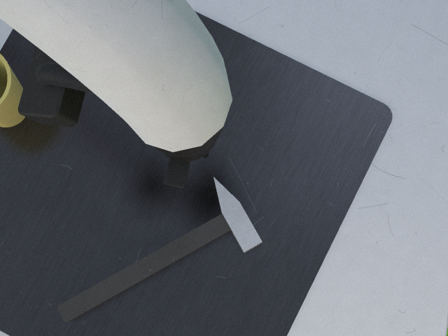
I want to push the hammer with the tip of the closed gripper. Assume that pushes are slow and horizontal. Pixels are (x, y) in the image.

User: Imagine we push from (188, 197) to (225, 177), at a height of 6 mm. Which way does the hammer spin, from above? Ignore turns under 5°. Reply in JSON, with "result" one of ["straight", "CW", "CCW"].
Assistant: {"result": "CW"}
